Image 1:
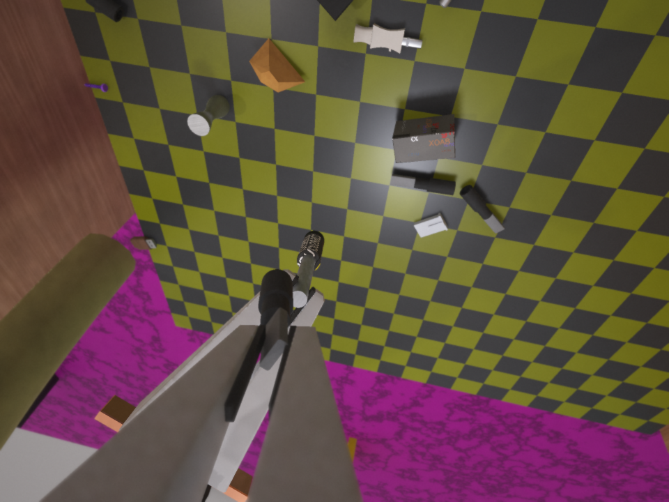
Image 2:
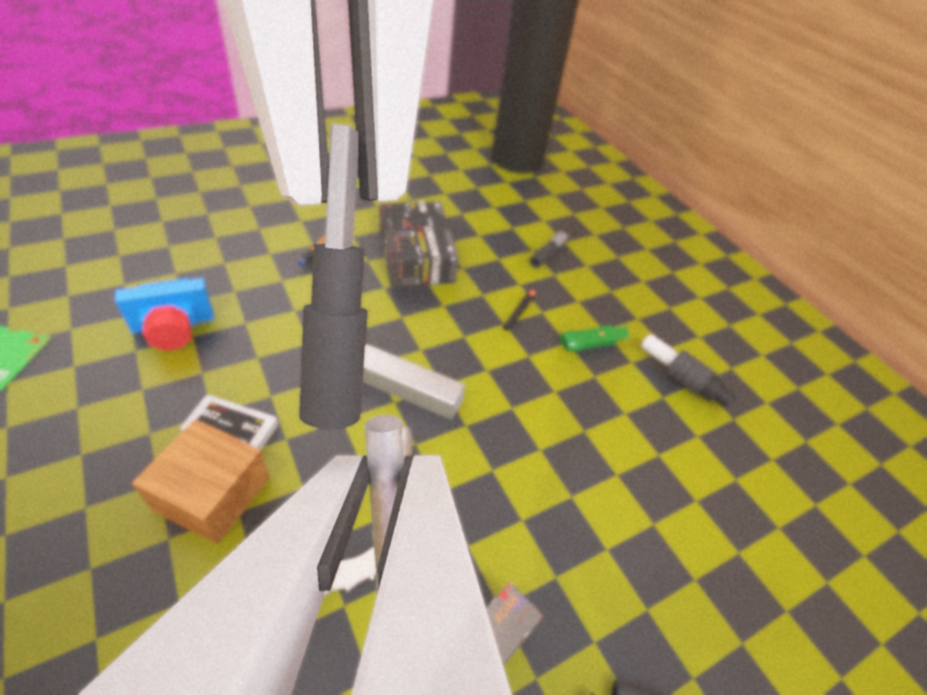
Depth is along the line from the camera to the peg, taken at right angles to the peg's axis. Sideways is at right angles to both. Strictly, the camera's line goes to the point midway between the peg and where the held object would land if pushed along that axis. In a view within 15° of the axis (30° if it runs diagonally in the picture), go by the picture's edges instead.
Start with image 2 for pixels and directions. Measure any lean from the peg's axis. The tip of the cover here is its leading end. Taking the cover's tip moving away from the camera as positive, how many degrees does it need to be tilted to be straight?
3°

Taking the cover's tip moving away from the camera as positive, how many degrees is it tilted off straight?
-3°

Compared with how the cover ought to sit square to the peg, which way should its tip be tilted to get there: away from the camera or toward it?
Away from the camera

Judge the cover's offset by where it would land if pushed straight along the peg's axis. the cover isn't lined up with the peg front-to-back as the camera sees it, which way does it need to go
forward, toward the camera

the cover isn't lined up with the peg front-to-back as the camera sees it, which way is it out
back, away from the camera

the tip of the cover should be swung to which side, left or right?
right

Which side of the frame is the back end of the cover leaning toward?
Right

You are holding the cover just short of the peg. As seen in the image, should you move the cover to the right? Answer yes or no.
Yes
